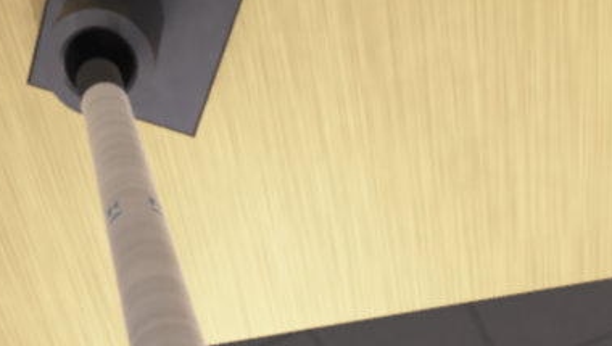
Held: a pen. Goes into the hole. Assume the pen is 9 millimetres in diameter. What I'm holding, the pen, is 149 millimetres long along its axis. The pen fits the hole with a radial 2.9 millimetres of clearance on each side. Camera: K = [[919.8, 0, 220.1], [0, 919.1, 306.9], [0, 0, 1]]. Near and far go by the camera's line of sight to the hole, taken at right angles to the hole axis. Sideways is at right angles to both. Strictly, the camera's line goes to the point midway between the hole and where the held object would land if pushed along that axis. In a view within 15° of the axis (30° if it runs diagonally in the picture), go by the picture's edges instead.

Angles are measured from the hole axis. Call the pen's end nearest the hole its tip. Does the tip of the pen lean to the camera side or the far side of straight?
It leans to the far side, by 4.5°.
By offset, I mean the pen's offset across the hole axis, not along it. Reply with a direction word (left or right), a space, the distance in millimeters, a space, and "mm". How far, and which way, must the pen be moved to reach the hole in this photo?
left 0.8 mm
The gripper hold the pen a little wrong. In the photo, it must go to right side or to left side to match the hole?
Left side
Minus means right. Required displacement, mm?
0.8 mm
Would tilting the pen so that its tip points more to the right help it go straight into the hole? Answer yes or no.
yes
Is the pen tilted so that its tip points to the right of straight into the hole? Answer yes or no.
no
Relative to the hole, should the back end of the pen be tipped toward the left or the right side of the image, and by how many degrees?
Toward the left side, 10.8 degrees
